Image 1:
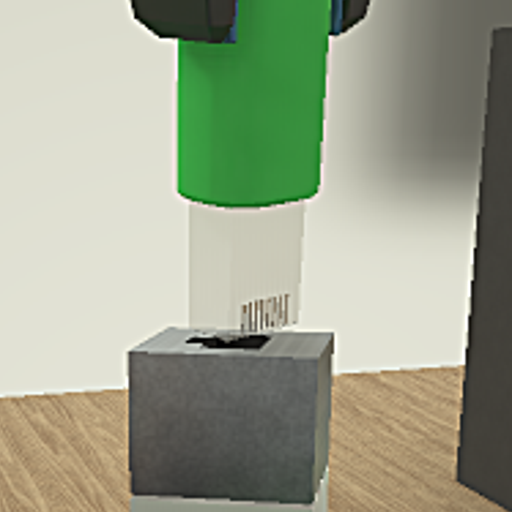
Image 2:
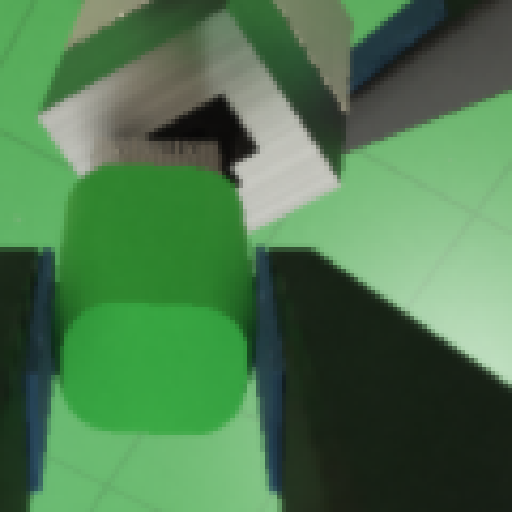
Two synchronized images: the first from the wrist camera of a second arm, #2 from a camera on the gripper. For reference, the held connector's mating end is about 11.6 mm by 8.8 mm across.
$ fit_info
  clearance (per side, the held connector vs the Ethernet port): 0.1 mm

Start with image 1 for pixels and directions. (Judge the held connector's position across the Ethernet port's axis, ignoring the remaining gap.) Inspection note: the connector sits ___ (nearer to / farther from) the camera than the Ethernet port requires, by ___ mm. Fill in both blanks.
Farther from, 3.6 mm
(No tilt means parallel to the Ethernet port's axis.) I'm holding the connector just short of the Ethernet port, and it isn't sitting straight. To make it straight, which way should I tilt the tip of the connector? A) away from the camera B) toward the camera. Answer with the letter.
B
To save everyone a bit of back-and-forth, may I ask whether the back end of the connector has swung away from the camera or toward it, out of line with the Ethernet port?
Toward
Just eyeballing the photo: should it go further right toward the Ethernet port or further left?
It should go further left.
